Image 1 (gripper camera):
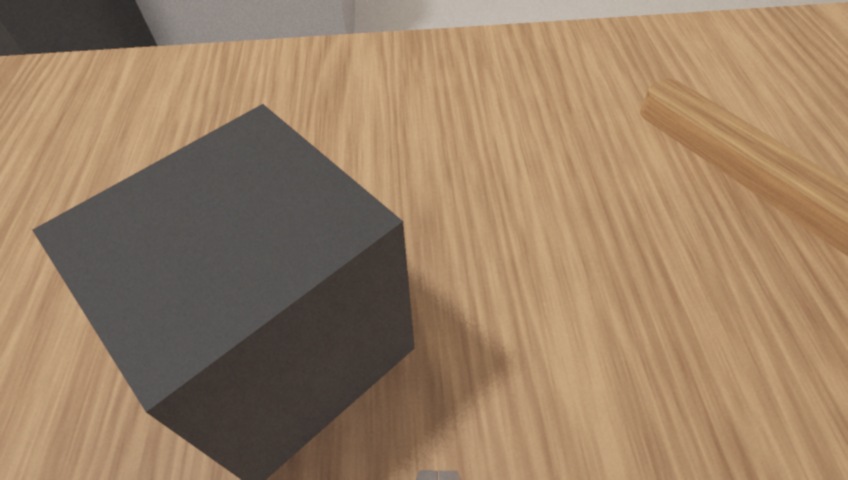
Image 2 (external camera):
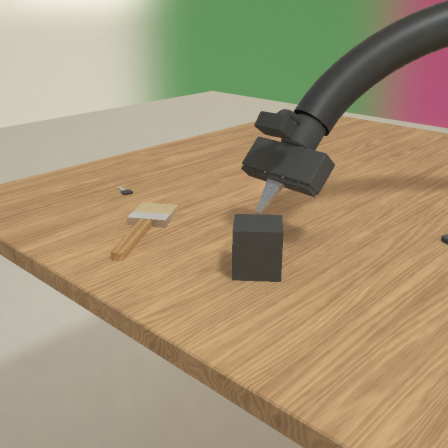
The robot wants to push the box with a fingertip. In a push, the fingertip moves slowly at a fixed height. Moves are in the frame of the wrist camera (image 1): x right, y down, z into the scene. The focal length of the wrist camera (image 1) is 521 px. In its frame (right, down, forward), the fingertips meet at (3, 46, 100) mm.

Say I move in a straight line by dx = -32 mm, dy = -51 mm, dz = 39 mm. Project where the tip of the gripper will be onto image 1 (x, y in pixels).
(314, 218)

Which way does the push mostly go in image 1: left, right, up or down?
up

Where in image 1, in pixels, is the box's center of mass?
(258, 300)

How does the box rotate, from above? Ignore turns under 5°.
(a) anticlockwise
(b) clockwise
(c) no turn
a

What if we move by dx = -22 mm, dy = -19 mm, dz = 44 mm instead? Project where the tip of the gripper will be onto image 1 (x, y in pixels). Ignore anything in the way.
(355, 338)

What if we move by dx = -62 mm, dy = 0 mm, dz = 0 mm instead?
(115, 479)

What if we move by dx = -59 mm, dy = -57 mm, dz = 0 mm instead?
(130, 179)

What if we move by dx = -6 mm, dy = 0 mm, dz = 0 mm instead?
(405, 479)
